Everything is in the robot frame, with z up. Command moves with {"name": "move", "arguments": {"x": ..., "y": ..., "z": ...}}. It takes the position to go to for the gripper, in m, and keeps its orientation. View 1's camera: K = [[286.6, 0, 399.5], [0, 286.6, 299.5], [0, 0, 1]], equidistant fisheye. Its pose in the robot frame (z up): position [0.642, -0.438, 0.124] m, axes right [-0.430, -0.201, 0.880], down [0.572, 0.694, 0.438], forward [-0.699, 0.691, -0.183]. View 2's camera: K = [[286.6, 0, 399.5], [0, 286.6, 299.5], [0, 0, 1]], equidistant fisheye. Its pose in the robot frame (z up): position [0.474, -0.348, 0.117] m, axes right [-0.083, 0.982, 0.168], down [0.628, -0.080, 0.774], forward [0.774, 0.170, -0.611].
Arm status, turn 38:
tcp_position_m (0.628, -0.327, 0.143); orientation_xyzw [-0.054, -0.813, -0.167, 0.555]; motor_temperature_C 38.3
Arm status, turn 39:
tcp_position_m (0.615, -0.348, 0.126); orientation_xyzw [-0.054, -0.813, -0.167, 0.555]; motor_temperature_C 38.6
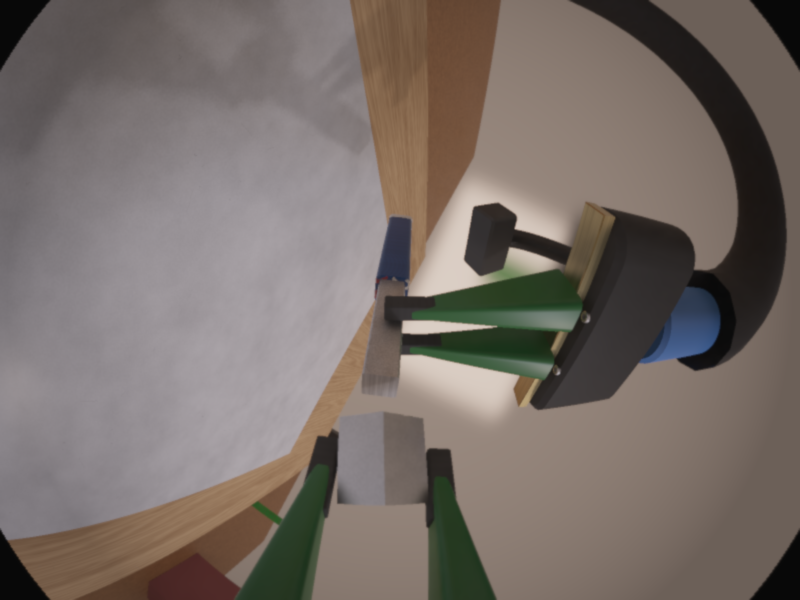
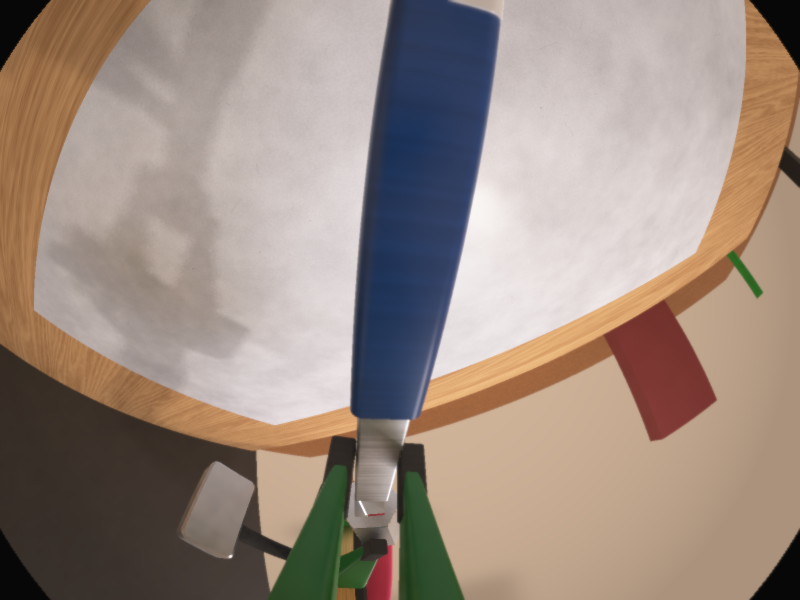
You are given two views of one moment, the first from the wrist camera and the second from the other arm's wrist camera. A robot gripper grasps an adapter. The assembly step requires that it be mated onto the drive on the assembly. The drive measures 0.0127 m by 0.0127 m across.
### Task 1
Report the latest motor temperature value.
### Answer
38.6 C

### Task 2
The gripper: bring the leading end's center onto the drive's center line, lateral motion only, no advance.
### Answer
{"name": "move", "arguments": {"x": 0.616, "y": -0.348, "z": 0.124}}

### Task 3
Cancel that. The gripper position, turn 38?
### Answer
(0.628, -0.327, 0.143)
